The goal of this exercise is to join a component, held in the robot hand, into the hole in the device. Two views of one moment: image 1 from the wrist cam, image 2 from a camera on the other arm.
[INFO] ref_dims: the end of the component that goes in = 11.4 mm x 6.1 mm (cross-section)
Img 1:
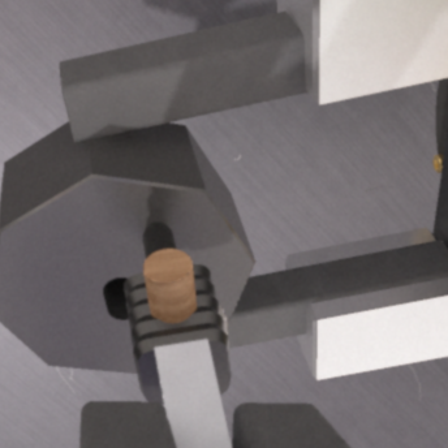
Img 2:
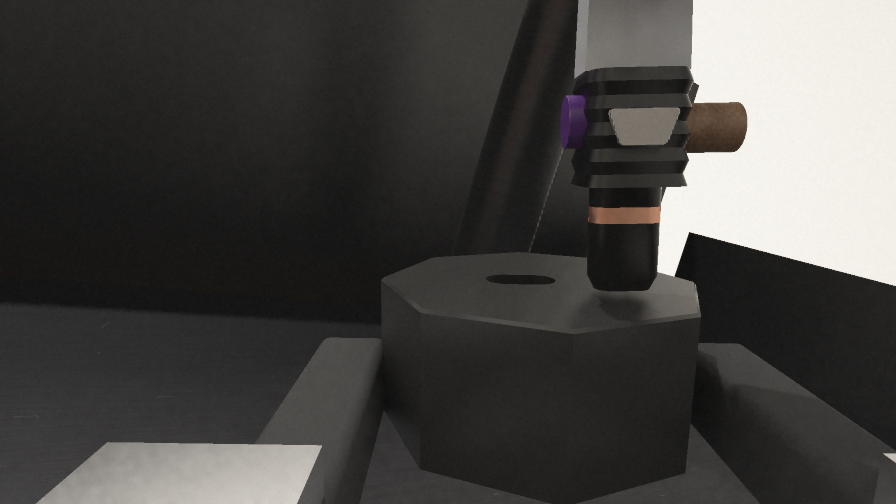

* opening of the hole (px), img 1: (122, 299)
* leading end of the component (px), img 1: (157, 239)
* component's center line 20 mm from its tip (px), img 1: (172, 311)
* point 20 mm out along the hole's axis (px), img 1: (131, 369)
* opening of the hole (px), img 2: (520, 279)
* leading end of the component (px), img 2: (621, 287)
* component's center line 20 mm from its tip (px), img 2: (625, 166)
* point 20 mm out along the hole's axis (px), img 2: (524, 170)
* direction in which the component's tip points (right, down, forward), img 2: [0.02, 0.98, 0.18]
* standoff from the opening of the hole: 1 mm
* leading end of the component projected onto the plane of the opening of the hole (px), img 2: (620, 294)
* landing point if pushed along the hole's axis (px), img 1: (157, 235)

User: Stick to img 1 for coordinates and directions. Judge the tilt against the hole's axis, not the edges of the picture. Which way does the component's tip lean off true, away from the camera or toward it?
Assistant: Toward

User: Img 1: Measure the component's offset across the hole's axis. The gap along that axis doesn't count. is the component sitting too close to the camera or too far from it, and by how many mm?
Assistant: too close to the camera, 16 mm

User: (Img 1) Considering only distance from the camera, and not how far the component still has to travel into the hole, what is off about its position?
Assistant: It is too close to the camera

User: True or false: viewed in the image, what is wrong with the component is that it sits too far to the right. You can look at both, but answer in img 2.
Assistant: True

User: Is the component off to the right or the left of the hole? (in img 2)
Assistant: It's off to the right.
